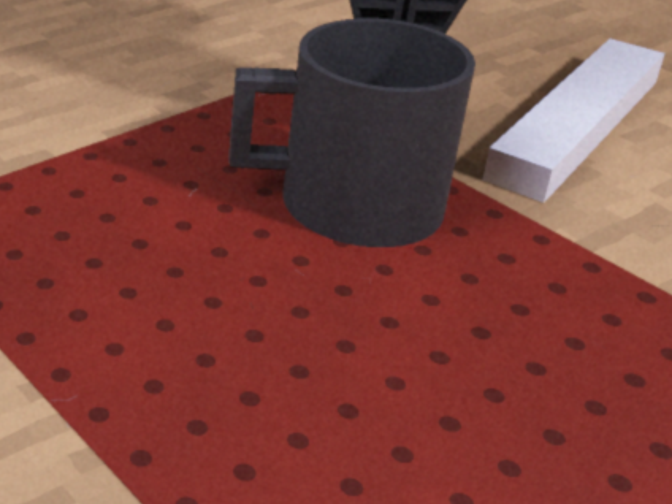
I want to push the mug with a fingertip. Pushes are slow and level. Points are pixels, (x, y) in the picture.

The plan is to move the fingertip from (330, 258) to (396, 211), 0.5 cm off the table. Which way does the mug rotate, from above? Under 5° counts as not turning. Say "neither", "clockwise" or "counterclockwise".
counterclockwise
